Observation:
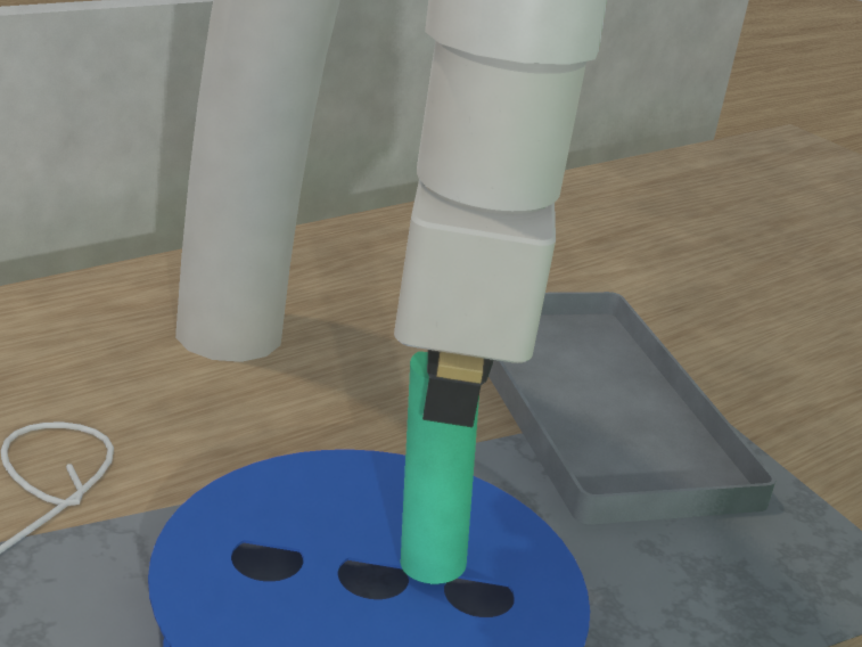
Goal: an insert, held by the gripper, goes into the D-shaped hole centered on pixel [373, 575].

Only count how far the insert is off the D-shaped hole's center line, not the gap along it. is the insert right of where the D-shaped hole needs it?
yes
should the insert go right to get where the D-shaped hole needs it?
no
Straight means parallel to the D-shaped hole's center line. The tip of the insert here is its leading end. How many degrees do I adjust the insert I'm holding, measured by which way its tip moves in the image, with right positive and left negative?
-5.2°
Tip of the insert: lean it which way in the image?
Left
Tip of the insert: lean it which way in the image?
Left
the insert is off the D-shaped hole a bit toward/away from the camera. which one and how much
away, 10 mm
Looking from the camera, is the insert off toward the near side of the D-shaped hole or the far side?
Far side
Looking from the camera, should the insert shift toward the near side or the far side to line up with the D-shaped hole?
Near side
